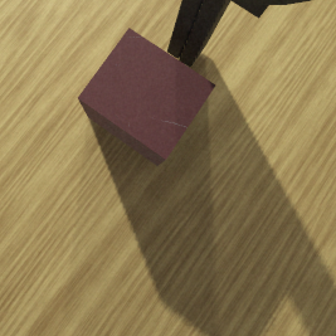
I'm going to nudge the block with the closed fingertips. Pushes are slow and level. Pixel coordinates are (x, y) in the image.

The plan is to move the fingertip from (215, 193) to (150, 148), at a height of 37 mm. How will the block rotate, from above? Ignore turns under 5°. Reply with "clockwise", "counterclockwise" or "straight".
clockwise
